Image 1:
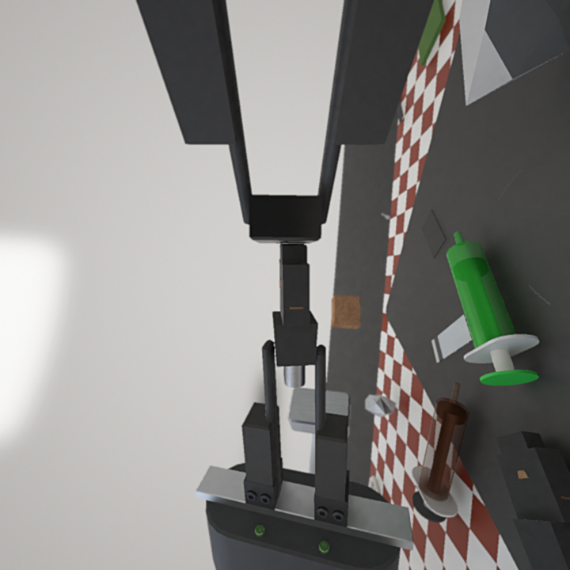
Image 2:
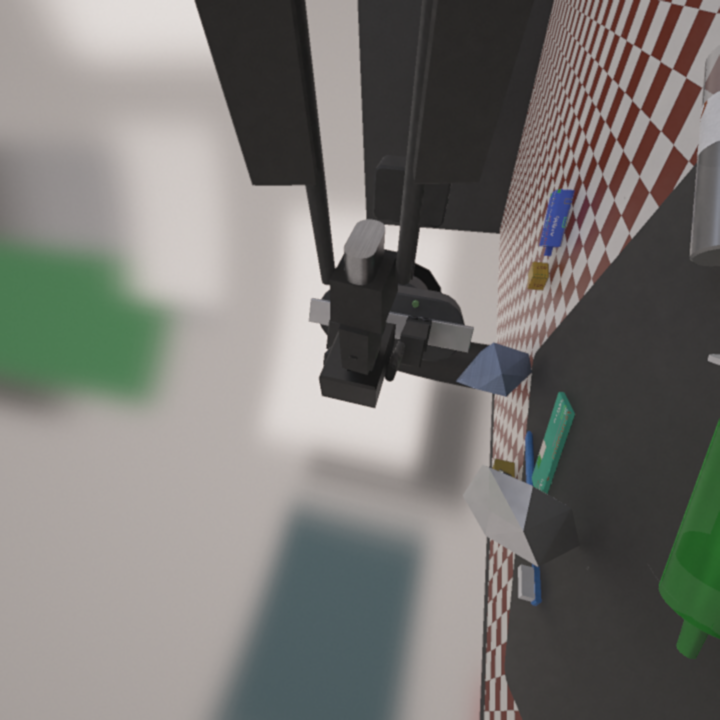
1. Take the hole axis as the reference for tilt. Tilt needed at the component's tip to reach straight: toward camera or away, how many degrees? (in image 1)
Away, 4°
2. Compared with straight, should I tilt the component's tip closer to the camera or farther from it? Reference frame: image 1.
Farther from the camera.
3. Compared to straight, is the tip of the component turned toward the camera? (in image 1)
Yes
